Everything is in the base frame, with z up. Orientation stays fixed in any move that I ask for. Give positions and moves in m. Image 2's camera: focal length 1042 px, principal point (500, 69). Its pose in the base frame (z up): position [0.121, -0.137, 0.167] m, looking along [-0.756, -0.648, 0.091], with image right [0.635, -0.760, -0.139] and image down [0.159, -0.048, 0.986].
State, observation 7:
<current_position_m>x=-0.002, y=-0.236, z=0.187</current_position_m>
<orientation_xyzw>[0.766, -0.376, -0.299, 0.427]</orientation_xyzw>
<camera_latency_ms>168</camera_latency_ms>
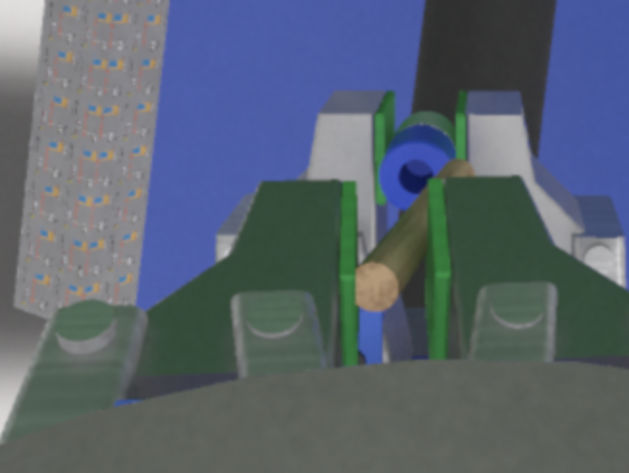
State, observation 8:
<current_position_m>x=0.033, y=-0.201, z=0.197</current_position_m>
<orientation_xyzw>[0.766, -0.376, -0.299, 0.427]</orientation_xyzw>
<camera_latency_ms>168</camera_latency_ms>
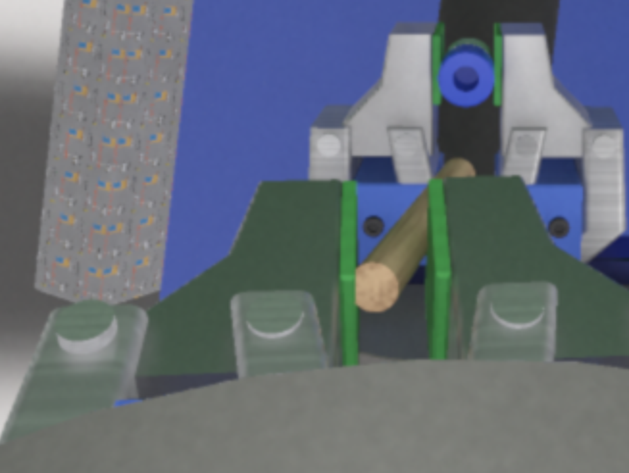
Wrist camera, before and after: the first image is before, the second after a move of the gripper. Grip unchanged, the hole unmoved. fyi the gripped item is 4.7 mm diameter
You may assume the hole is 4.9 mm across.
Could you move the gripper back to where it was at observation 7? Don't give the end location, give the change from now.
x=-0.035, y=-0.035, z=-0.010
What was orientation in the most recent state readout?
[0.766, -0.376, -0.299, 0.427]
